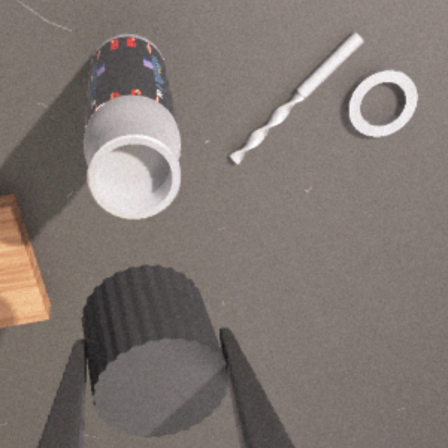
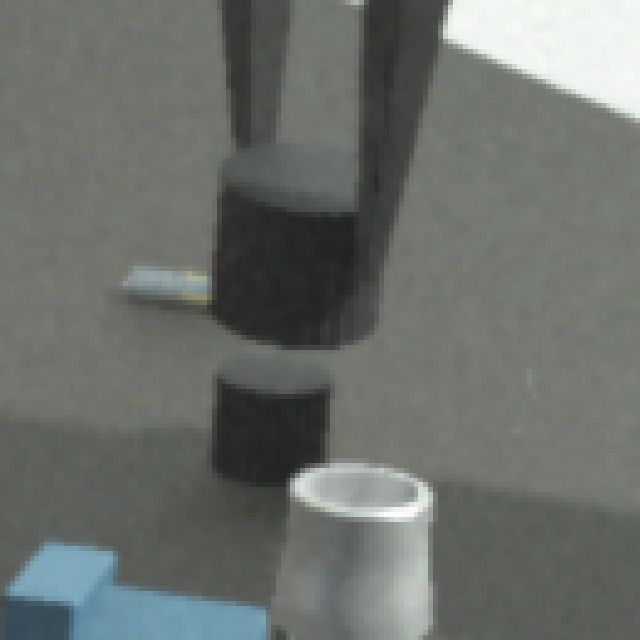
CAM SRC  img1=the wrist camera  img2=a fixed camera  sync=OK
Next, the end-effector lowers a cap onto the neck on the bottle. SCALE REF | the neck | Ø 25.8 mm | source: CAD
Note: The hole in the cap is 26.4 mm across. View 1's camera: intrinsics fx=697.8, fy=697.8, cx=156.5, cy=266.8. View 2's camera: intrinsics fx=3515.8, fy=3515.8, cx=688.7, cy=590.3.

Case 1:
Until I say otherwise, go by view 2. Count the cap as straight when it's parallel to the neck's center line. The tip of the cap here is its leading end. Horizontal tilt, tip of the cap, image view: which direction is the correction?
Right

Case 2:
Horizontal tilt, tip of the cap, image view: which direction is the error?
Left

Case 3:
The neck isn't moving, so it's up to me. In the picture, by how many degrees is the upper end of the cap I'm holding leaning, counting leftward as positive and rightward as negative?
-2°

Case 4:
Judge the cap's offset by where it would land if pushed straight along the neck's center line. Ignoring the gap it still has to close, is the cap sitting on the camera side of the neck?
Yes

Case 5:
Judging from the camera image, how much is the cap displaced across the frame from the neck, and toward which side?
14.7 mm toward the left

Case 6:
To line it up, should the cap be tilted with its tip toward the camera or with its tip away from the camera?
Tilt it 7° with its tip toward the camera.

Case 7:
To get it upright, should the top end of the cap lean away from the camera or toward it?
away
